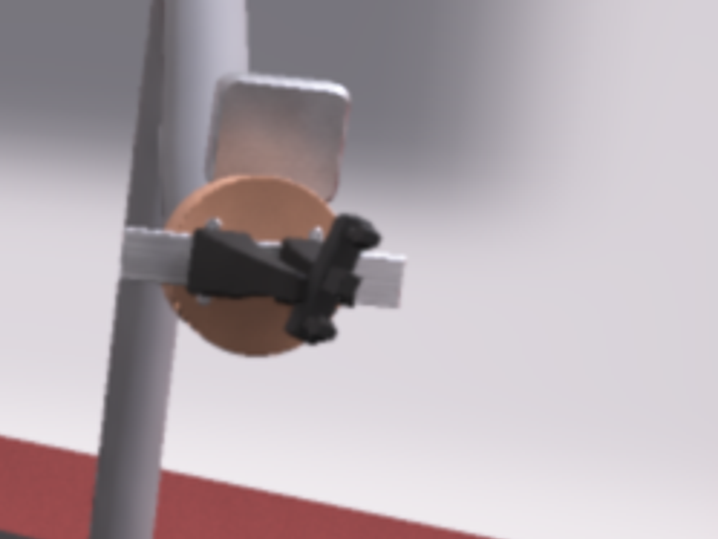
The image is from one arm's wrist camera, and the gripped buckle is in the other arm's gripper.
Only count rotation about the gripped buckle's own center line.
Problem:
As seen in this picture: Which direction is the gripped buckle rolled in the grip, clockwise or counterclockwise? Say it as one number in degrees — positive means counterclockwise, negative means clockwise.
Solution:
-18

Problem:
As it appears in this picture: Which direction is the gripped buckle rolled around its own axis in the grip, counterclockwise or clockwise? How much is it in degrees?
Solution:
clockwise, 18°

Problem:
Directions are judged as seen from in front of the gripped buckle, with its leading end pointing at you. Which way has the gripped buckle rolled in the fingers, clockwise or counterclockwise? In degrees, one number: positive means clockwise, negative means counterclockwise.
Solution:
18
